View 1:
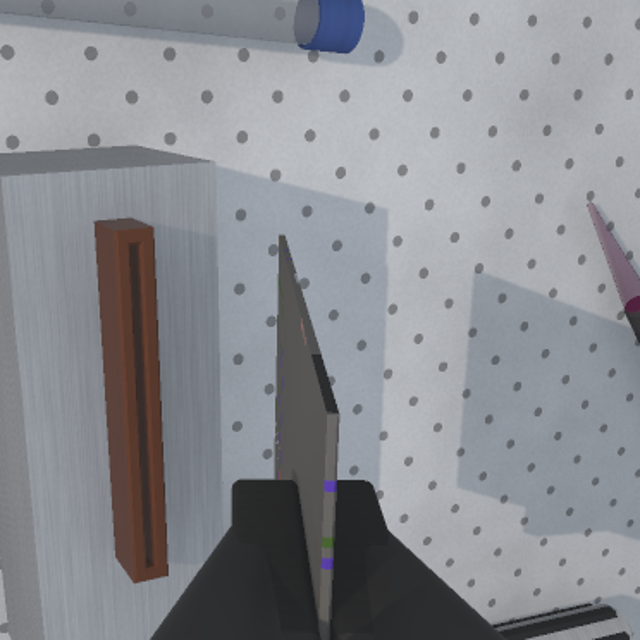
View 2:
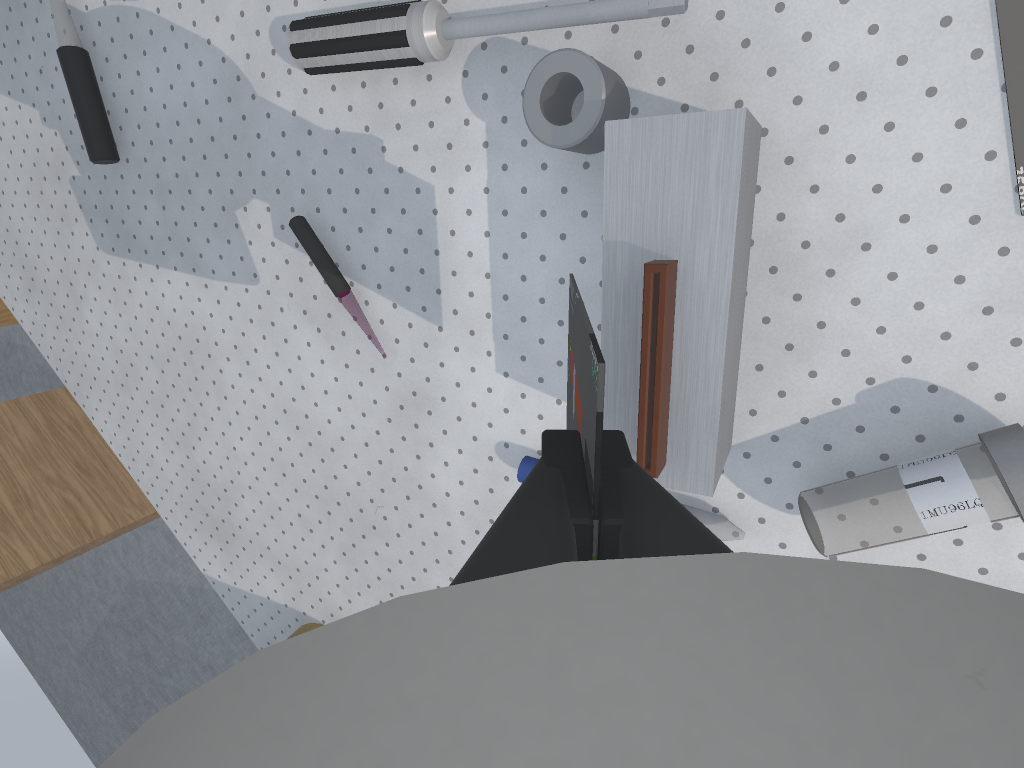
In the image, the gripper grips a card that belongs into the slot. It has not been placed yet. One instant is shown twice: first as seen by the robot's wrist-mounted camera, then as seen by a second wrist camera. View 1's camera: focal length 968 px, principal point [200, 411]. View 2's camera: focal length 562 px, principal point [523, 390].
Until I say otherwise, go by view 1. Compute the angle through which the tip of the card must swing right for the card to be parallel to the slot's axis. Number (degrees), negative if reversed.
-25
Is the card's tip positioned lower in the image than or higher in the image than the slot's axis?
higher
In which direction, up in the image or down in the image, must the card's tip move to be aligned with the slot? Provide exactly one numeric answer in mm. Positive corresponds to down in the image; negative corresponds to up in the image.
1
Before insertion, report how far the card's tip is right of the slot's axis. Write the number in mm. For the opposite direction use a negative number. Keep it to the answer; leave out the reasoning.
23
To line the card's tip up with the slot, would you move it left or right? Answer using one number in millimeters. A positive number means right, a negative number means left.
-23
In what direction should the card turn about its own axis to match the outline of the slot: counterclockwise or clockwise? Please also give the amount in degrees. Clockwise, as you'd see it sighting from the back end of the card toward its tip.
counterclockwise, 1°
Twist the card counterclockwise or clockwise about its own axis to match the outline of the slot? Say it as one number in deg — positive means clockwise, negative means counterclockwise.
-1
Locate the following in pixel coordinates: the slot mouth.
[144, 416]
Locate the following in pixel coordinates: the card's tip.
[278, 398]
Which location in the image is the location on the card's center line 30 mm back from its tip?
[287, 467]
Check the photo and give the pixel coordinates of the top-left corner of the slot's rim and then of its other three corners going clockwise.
[131, 252], [140, 251], [155, 562], [147, 564]
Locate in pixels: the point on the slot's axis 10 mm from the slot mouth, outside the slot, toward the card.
[166, 437]
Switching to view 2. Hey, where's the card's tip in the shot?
[569, 370]
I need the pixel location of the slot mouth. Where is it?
[650, 376]
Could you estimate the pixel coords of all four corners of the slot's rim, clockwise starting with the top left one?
[652, 277], [658, 277], [649, 466], [644, 465]
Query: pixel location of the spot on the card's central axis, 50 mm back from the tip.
[579, 444]
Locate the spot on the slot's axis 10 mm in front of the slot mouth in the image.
[640, 387]
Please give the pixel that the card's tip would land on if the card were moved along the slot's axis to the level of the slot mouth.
[572, 368]
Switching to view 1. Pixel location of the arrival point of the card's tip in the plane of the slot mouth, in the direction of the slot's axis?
[272, 395]
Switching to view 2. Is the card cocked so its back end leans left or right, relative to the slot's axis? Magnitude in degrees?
right, 25°
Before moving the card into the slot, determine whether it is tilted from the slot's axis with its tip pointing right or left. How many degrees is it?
left, 25°
